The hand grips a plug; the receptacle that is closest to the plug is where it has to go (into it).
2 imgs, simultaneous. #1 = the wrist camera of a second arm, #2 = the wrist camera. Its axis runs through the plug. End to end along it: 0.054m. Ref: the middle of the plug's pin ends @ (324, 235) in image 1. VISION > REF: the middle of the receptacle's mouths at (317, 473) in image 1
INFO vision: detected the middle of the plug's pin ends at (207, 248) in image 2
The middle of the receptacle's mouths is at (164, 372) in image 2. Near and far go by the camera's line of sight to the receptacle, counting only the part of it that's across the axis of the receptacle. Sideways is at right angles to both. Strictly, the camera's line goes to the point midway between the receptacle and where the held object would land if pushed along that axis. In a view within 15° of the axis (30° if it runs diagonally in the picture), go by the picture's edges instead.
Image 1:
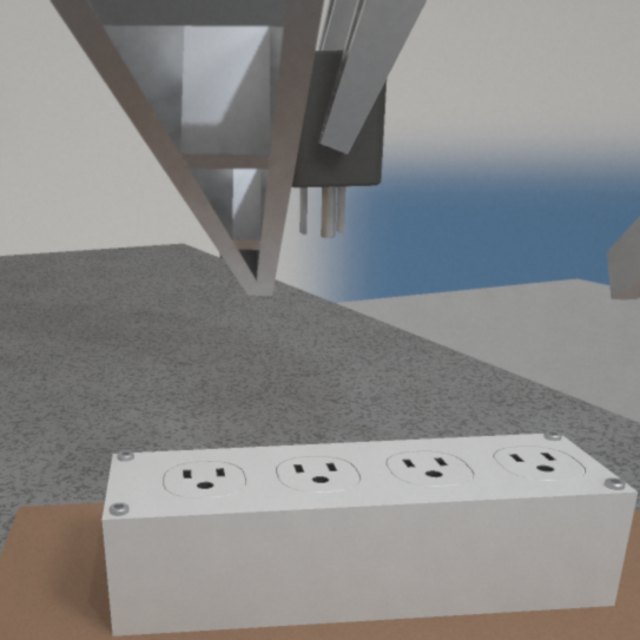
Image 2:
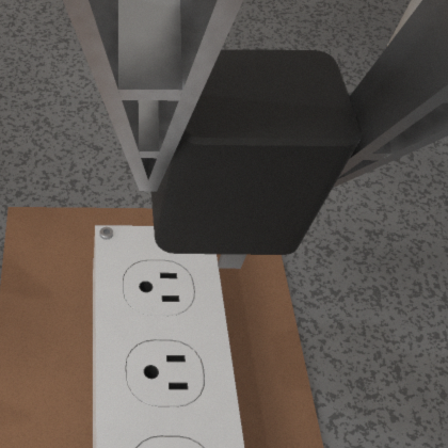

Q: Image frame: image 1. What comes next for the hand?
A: It's lined up and straight, so push it straight in.
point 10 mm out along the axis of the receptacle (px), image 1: (318, 448)
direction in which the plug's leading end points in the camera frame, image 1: [0.02, 0.92, 0.38]
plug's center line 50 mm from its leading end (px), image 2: (257, 106)
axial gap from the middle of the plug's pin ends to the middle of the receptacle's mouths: 87.4 mm
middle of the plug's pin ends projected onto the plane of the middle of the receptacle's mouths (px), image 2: (165, 372)
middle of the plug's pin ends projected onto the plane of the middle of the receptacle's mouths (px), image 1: (317, 473)
